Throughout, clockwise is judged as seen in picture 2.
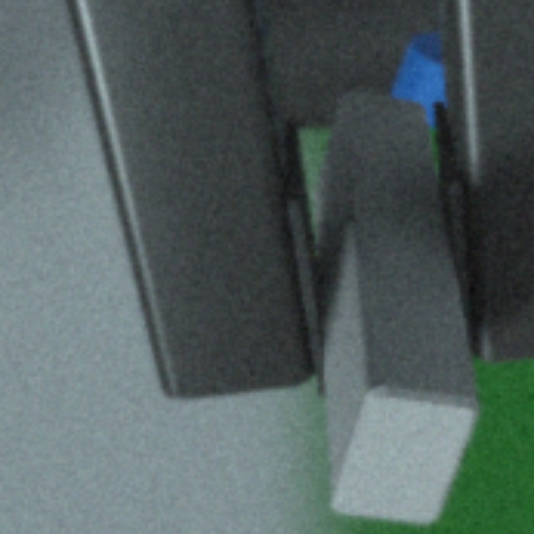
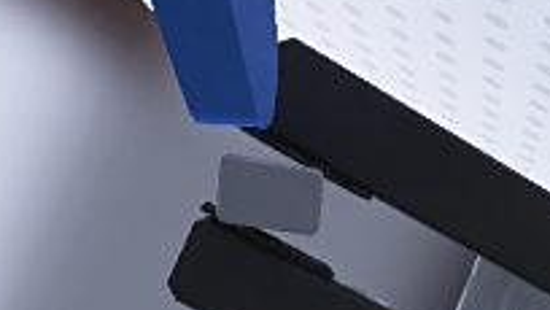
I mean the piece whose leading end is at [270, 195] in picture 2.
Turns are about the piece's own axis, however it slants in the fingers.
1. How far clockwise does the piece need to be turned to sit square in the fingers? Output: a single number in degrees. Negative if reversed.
19
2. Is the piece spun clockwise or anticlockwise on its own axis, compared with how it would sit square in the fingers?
Anticlockwise
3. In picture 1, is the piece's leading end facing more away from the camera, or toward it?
Away
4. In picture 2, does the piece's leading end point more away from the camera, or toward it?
Toward
